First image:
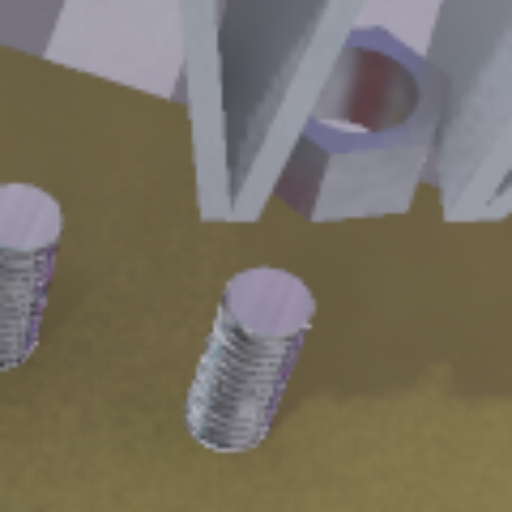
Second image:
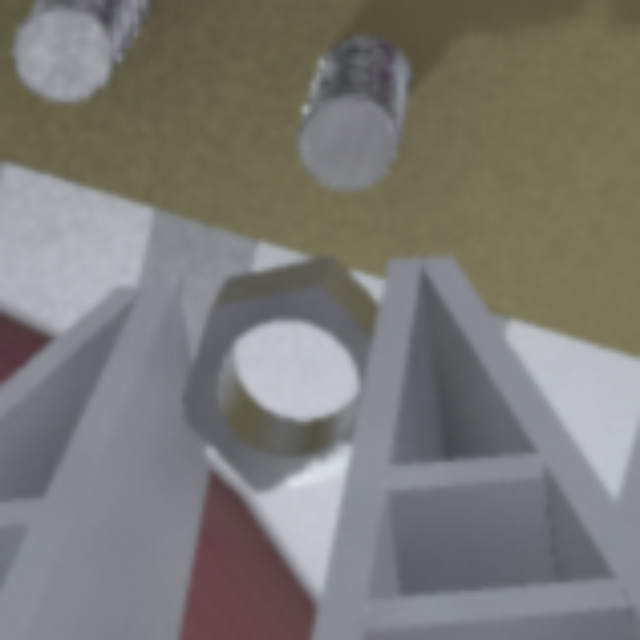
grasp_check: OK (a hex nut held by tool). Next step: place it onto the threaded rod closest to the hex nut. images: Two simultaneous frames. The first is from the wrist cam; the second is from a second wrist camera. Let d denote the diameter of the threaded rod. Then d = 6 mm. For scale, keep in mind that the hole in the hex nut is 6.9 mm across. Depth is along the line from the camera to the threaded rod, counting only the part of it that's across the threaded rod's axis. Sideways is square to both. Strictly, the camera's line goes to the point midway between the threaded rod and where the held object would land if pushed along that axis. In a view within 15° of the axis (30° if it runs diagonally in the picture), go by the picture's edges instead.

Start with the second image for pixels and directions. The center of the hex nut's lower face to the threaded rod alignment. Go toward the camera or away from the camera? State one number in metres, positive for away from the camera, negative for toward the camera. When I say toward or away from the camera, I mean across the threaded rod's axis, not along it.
-0.005

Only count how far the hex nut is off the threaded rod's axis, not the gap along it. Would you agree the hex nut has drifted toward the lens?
No

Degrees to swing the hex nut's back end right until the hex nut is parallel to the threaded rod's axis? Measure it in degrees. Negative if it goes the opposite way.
3

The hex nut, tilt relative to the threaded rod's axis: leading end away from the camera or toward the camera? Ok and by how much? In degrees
Away, 4°

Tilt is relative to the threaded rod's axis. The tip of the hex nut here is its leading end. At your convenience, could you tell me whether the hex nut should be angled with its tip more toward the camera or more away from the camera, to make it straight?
Toward
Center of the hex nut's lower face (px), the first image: x=333, y=161
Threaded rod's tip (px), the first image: x=269, y=300
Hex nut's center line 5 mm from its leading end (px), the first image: x=355, y=90
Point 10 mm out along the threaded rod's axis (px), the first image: x=310, y=191
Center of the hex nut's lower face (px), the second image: x=302, y=353
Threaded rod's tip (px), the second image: x=347, y=145
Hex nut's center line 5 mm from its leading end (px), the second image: x=288, y=389
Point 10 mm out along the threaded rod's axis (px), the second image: x=330, y=208
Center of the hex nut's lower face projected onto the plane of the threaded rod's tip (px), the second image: x=335, y=223
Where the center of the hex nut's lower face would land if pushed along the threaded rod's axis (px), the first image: x=259, y=359
